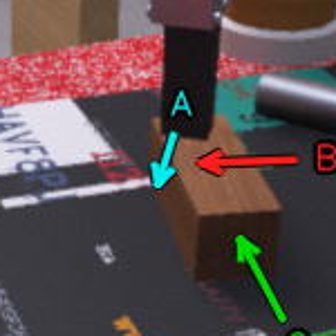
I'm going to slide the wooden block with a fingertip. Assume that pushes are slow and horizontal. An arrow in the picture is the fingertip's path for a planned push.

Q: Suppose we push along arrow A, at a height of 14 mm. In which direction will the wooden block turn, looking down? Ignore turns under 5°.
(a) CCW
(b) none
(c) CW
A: a
